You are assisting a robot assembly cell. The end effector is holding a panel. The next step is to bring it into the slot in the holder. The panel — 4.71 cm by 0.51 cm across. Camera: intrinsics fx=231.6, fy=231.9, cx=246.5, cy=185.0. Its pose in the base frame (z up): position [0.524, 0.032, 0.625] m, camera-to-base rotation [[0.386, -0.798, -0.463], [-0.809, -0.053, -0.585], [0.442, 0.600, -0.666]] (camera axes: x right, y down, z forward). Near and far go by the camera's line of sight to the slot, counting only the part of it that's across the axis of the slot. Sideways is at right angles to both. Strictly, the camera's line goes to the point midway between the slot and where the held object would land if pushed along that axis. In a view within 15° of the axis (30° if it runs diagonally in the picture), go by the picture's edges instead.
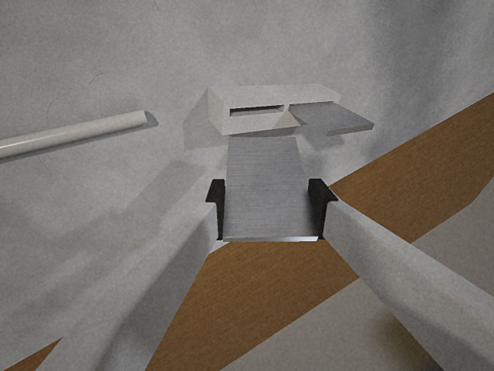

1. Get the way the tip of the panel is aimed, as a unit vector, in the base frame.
[0.31, -0.33, -0.89]

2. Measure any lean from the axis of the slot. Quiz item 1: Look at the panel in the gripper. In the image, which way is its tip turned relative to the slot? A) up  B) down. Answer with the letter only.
A

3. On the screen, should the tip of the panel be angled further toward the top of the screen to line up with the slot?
No

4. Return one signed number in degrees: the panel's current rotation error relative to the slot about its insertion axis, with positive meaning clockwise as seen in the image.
-9

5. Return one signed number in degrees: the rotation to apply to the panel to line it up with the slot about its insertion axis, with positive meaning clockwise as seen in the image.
9

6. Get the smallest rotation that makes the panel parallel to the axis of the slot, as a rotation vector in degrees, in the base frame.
[19, 18, 0]

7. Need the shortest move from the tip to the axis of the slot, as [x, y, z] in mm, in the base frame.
[13.2, -4.8, 0.0]

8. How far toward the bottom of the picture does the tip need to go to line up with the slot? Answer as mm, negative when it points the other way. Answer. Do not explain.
-14.1

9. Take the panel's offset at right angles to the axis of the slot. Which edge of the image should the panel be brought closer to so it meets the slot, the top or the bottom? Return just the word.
top

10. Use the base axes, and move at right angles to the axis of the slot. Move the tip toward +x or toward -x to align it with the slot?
+x

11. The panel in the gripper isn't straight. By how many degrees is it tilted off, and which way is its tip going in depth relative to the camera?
13°, tip away from the camera

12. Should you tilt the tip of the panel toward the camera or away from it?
toward

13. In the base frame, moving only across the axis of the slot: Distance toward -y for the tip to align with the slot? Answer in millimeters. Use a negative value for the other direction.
4.8

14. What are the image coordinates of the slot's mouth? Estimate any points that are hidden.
(258, 110)

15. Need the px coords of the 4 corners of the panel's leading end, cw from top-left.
(228, 137), (295, 136), (294, 142), (229, 142)

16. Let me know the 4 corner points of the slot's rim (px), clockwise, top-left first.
(229, 108), (284, 104), (283, 112), (229, 116)

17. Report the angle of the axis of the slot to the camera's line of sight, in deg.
37°

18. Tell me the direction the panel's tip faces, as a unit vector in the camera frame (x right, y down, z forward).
[-0.01, -0.76, 0.65]

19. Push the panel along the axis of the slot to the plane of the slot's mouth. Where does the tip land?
(246, 125)

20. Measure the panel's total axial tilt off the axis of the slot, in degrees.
27°
